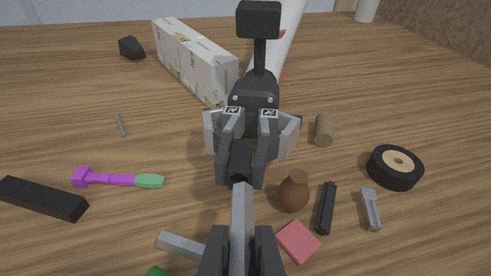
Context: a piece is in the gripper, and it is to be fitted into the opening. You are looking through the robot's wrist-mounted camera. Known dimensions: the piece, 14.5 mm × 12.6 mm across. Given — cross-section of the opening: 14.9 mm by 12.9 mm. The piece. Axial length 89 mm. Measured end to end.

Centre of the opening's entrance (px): x=238, y=181
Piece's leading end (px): x=242, y=189
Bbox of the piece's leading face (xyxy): [231, 181, 252, 197]
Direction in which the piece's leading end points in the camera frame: [0.00, -0.54, 0.84]
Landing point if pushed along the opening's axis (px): x=243, y=178
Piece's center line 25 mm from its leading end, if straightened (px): x=239, y=221
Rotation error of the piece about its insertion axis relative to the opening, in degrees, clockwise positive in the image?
+10
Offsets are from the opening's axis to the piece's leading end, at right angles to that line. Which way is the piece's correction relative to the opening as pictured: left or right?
Left
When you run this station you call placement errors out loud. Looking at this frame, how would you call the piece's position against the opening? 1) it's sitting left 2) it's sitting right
2
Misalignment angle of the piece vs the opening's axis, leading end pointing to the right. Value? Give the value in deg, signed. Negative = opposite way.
-3
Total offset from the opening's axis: 4 mm
